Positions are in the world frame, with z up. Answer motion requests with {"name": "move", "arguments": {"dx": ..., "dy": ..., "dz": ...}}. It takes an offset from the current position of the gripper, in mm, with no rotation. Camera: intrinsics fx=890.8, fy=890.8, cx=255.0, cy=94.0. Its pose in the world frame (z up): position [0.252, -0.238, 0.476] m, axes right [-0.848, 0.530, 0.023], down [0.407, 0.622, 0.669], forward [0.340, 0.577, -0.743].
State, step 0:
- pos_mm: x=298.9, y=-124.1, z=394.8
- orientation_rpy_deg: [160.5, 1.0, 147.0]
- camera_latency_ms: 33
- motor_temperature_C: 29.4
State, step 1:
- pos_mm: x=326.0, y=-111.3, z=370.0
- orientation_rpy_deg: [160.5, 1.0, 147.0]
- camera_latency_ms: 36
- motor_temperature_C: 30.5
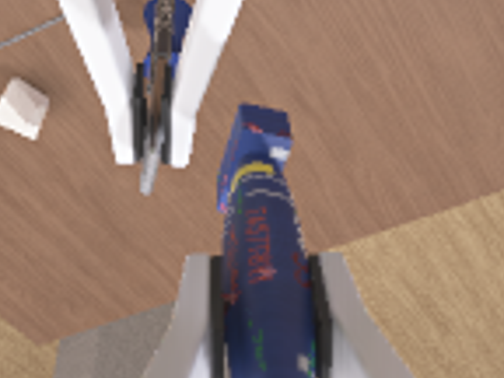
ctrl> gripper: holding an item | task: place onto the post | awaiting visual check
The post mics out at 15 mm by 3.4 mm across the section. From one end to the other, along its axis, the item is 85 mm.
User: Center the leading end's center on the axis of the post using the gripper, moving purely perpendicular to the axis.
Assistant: {"name": "move", "arguments": {"dx": 26.2, "dy": -6.7, "dz": 1.8}}

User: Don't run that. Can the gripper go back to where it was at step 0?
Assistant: {"name": "move", "arguments": {"dx": -27.1, "dy": -12.8, "dz": 24.8}}
